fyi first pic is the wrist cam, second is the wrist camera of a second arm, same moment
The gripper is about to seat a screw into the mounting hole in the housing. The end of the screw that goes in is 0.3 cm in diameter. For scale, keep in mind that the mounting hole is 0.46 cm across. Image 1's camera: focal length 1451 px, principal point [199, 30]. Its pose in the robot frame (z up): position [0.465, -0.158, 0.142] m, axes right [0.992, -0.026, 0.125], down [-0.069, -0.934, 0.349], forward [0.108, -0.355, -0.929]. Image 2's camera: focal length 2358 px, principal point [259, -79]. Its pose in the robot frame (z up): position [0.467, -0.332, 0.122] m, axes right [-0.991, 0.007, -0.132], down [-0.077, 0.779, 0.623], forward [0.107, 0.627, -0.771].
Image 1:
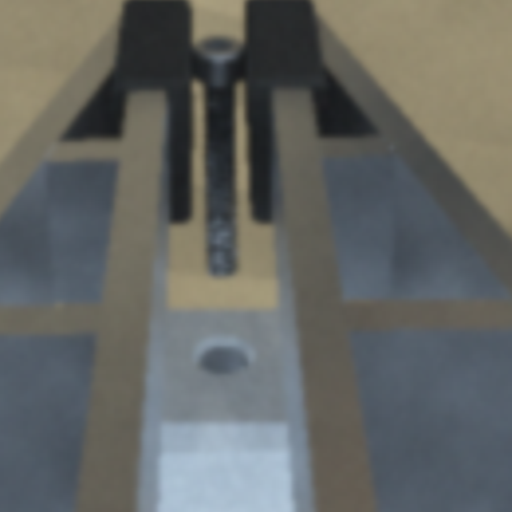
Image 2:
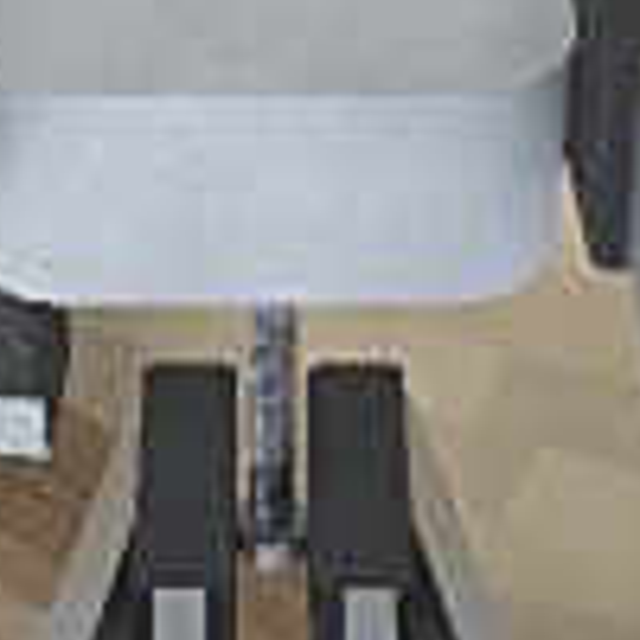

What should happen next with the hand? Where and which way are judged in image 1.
It's lined up and straight, so push it straight in.
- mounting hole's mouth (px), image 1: [223, 354]
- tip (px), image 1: [222, 270]
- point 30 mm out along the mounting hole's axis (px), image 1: [218, 65]
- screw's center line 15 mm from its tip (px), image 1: [219, 123]
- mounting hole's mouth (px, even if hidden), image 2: [274, 181]
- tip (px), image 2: [273, 298]
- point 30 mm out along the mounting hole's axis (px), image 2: [272, 526]
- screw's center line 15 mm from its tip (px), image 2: [273, 467]
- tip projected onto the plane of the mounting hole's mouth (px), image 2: [274, 181]
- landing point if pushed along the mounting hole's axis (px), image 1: [223, 354]
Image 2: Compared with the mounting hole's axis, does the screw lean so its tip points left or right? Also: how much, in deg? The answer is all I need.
0°
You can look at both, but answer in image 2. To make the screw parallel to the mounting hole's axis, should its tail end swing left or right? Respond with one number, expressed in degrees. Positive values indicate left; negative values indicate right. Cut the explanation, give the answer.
0
